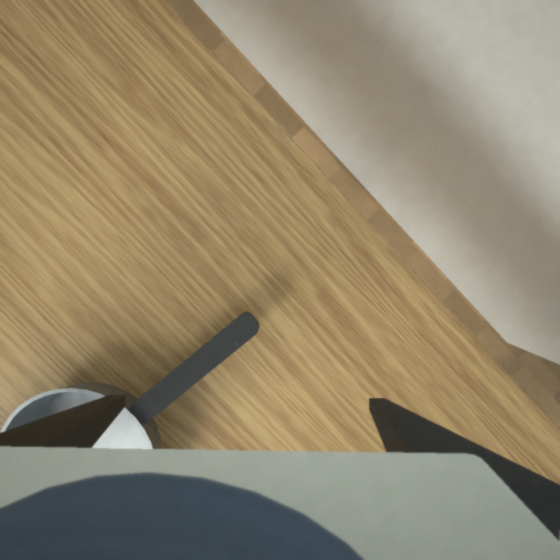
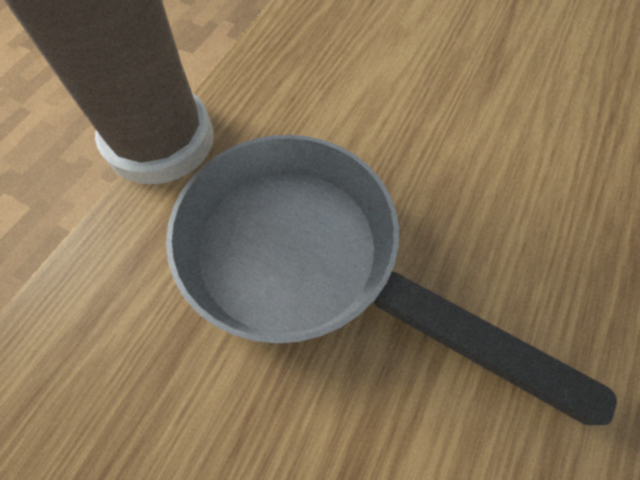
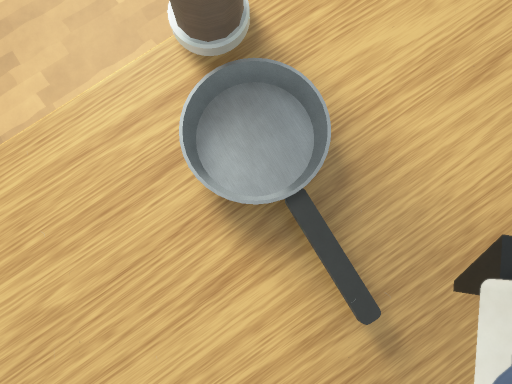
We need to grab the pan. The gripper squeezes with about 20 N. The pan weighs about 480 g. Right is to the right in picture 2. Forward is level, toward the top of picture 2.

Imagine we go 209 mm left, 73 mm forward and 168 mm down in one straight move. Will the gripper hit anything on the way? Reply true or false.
false
